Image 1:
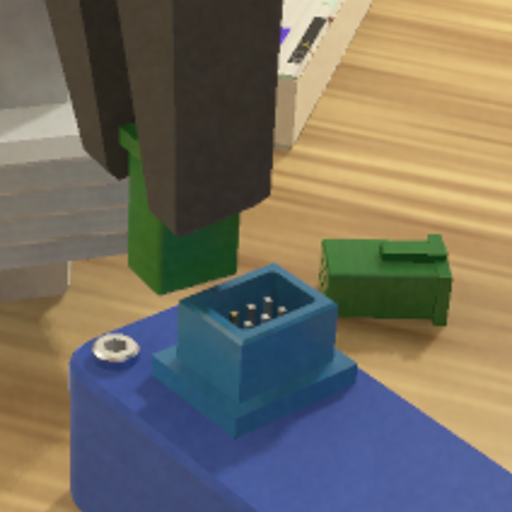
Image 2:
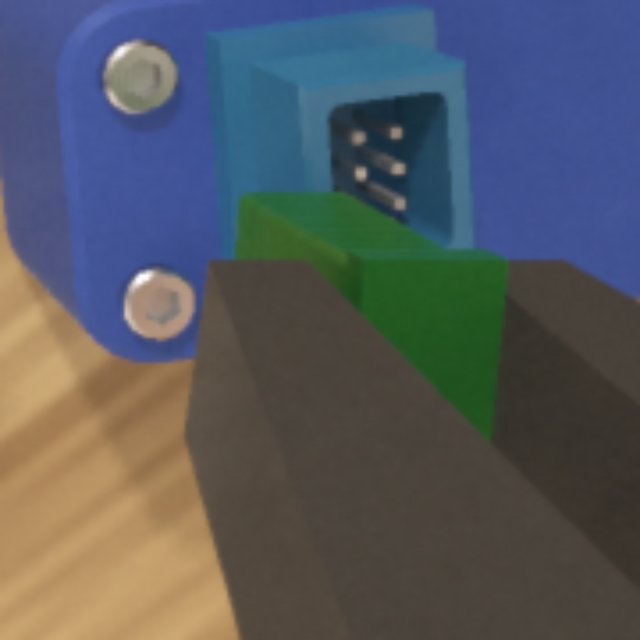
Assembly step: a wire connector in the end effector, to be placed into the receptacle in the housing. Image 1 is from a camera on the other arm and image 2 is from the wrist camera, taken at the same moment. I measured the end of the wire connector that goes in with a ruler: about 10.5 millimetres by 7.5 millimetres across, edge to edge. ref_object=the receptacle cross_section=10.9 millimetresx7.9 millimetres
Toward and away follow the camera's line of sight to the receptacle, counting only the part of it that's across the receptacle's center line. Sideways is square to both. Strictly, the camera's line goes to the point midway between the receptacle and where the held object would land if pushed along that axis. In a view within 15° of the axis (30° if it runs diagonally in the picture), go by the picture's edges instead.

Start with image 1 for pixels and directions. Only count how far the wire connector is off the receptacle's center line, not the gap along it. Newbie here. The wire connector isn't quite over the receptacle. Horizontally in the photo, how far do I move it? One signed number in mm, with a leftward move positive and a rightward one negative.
-9 mm
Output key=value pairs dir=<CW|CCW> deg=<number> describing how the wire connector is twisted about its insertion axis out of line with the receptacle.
dir=CW deg=8
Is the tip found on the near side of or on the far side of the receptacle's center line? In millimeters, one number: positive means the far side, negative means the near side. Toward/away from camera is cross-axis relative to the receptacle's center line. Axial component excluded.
+3
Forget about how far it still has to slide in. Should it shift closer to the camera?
Yes
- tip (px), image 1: (182, 270)
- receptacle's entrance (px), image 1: (259, 300)
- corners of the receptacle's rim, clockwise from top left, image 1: (198, 299), (273, 270), (318, 300), (243, 331)
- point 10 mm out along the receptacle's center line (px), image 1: (263, 222)
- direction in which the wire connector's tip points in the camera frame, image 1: [-0.06, 0.82, 0.57]
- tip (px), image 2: (287, 267)
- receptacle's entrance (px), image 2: (391, 177)
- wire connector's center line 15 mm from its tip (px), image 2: (403, 347)
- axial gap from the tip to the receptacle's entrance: 2 mm
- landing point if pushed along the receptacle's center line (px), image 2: (277, 260)
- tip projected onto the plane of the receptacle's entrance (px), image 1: (182, 282)
